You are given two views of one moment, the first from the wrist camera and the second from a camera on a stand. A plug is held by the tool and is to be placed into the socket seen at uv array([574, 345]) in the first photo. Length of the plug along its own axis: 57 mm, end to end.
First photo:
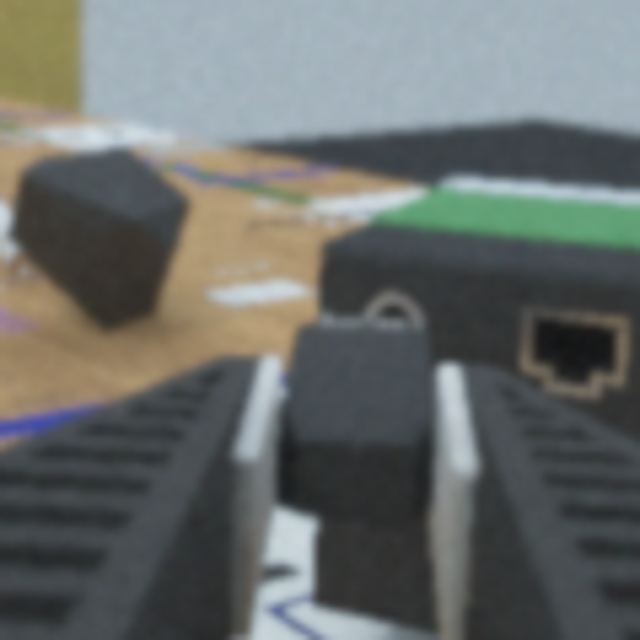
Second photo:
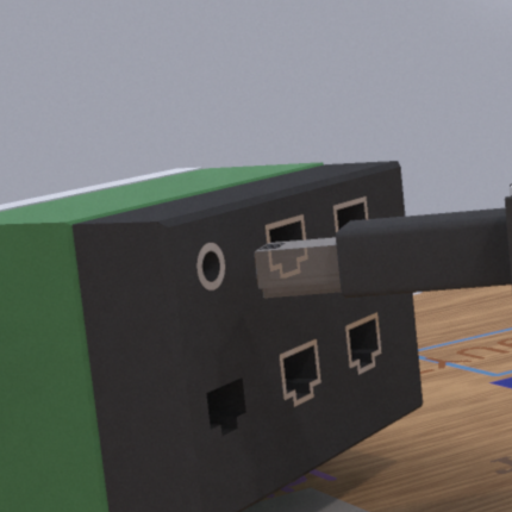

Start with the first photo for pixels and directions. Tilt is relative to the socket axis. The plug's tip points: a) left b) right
a
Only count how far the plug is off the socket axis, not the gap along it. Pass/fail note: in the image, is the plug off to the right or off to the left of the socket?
Off to the left
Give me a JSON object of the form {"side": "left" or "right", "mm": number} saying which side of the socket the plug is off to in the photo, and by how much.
{"side": "left", "mm": 26.7}
